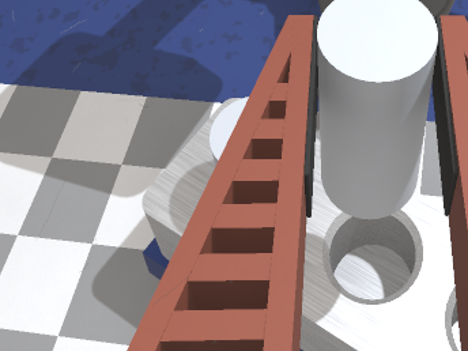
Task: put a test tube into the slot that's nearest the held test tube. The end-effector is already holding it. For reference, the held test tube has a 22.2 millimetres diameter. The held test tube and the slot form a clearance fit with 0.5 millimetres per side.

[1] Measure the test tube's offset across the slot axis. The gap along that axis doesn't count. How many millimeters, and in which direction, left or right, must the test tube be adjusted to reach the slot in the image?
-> 1.1 mm, right
